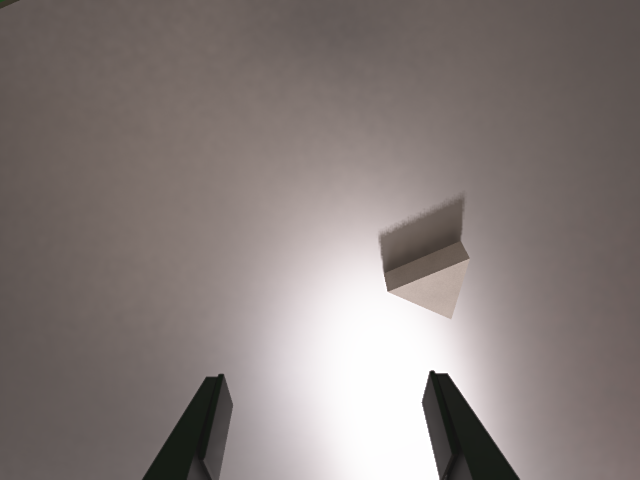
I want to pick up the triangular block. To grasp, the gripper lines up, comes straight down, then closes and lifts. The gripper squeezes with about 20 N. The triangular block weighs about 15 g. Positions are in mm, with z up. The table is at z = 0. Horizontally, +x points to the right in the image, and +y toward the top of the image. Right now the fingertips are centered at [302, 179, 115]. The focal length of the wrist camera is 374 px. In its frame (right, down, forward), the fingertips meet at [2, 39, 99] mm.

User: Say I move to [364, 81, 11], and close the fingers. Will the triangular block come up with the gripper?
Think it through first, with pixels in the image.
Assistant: Open fingertips: [378, 327] and [458, 325]
Their height above the table: 11 mm
Way in: clear.
Between the pads: nothing. They close 4 mm to the side of it.
Answer: No

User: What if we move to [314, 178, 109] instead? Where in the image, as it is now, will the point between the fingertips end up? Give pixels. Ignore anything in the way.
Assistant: [372, 370]

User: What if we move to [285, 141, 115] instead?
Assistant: [273, 454]

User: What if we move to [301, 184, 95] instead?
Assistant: [324, 317]

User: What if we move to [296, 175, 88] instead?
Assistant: [307, 319]

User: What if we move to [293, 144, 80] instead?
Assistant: [302, 356]

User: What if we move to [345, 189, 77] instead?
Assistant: [456, 266]

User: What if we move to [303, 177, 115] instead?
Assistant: [331, 392]
